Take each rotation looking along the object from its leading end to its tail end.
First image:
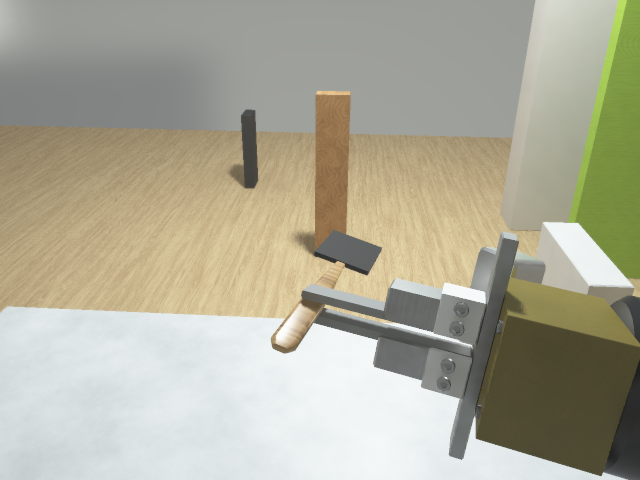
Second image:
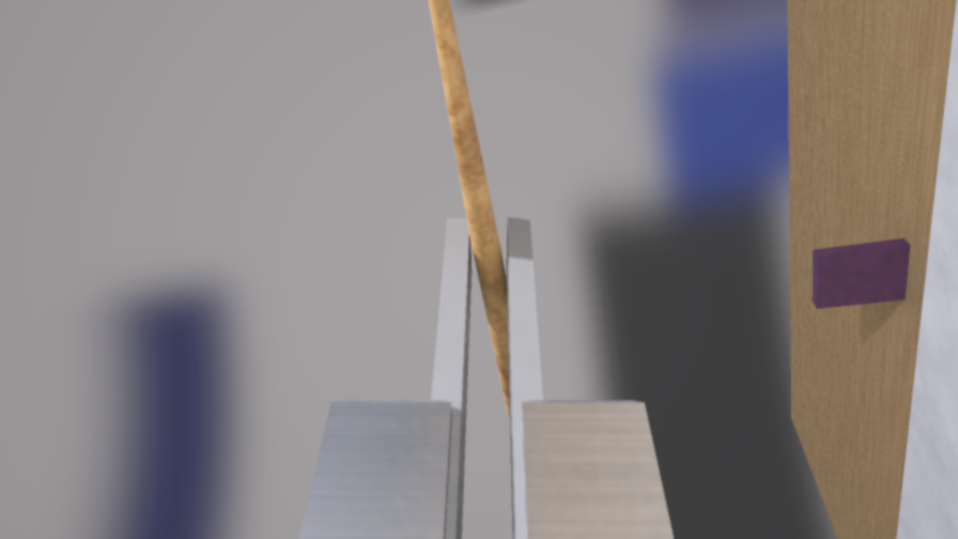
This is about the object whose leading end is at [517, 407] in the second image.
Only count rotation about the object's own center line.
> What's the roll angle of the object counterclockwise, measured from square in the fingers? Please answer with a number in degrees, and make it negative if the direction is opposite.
-8
